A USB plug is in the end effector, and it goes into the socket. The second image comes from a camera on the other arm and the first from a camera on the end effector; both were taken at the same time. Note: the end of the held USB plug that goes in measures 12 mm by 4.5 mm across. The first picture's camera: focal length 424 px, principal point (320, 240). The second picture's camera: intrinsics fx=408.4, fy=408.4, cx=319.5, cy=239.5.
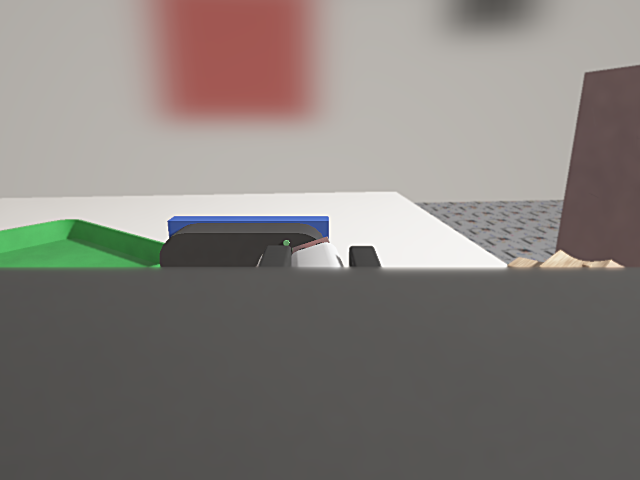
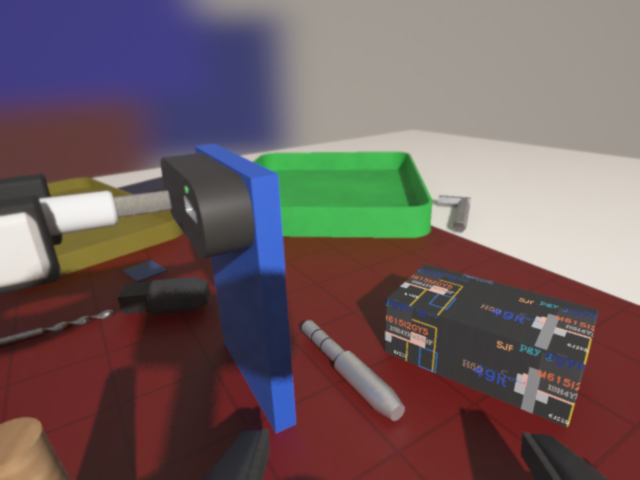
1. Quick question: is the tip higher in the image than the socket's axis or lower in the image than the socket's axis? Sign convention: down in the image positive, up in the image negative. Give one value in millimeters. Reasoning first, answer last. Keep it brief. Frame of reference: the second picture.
Tip at (165, 201), socket at (190, 208)
Gap along the axis ≈ 7.3 mm
Pushed straight in, it lands at (194, 196)
Its miss has a component of 11.3 px up in the image
Scale that way ≈ 3.78 px/mm
Offset = 11.3 / 3.78 = 3.0 mm
So: -3.0
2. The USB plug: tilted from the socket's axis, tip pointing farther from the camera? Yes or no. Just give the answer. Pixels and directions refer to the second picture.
Yes
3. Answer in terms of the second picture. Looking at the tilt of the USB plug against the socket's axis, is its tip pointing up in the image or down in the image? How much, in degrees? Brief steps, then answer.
Tip at (165, 201)
20 mm back along its center line: (72, 214)
If it were straight, that would be at (73, 216)
The difference has a component of 2.7 px up in the image
At about 4.53 px/mm, that's 2.7 / 4.53 = 0.6 mm
Its tail end leans asin(0.6 / 20) = 2° that way, so its tip points down in the image
So: Down, 2 deg
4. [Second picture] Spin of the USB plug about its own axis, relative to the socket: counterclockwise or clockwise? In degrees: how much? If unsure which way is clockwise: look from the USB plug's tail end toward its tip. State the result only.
Counterclockwise, 17 deg
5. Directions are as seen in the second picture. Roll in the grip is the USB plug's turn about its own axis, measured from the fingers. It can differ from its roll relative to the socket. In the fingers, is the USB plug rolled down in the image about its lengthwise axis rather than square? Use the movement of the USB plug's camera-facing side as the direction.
No
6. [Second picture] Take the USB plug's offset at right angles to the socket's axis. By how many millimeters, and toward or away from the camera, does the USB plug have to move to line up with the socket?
9.9 mm away from the camera.
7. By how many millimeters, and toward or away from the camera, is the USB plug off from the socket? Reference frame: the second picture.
9.9 mm toward the camera.
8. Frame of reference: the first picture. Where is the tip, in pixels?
(311, 248)
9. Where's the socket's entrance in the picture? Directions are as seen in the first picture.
(286, 258)
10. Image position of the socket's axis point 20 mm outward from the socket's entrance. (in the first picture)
(281, 279)
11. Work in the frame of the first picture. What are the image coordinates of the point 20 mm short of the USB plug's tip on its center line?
(315, 266)
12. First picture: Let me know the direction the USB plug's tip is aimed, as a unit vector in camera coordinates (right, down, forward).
[-0.07, -0.23, 0.97]
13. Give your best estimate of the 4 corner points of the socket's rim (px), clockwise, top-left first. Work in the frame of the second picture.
(183, 194), (194, 205), (197, 224), (186, 211)
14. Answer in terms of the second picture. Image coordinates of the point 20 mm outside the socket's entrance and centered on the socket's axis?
(111, 222)
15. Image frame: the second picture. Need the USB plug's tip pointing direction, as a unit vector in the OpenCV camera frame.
[0.83, -0.19, 0.52]
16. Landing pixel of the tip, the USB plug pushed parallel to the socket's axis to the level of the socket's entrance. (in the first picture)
(312, 241)
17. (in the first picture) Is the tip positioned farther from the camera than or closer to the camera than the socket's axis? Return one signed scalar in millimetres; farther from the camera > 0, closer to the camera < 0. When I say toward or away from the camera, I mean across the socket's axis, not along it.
-7.0
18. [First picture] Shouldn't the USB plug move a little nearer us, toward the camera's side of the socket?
No
